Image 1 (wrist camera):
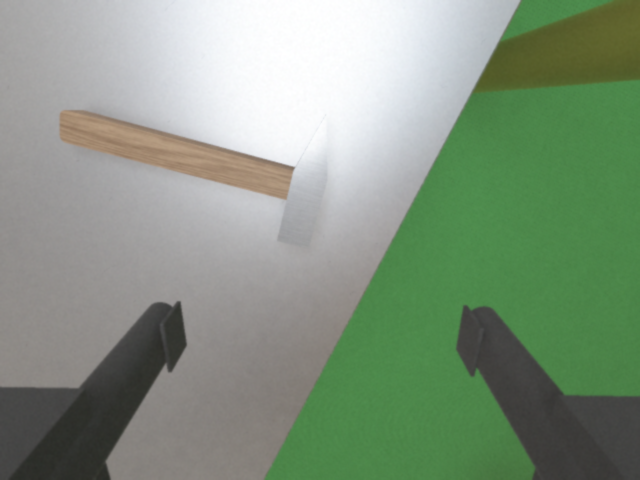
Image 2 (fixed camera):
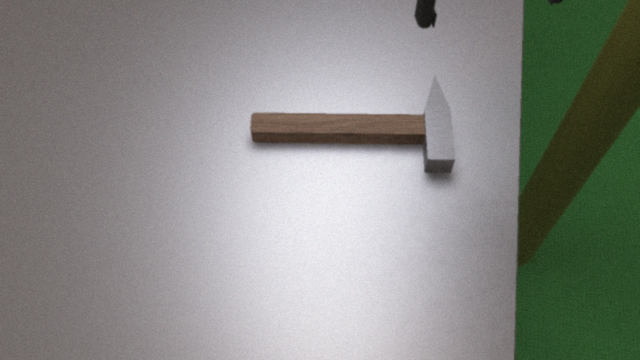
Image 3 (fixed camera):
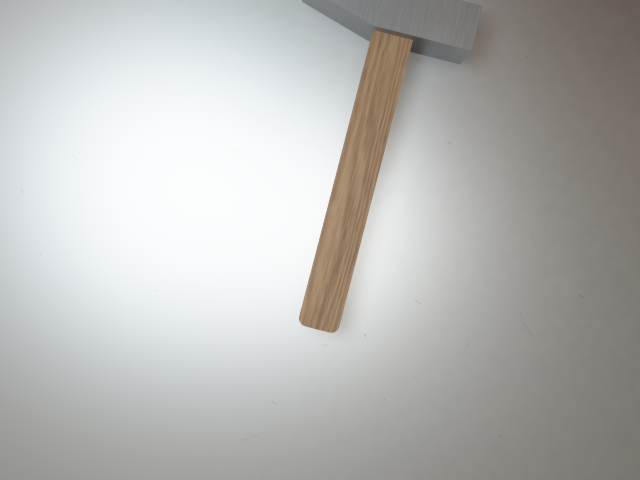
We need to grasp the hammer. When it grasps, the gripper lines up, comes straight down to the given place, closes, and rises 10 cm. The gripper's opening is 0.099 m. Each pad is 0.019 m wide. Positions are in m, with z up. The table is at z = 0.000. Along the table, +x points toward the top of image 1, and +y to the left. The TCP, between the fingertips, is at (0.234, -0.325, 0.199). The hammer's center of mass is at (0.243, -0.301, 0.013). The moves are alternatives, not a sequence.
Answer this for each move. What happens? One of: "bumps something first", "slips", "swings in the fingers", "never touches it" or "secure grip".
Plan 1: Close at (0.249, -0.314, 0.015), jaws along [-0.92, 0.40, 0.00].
bumps something first
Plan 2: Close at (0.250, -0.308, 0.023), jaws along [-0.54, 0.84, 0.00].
secure grip
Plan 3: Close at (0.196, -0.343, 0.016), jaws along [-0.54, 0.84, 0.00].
never touches it
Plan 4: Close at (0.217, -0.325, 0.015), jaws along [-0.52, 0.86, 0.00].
swings in the fingers
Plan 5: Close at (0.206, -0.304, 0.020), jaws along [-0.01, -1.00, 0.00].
swings in the fingers
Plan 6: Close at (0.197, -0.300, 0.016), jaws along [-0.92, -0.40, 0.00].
bumps something first
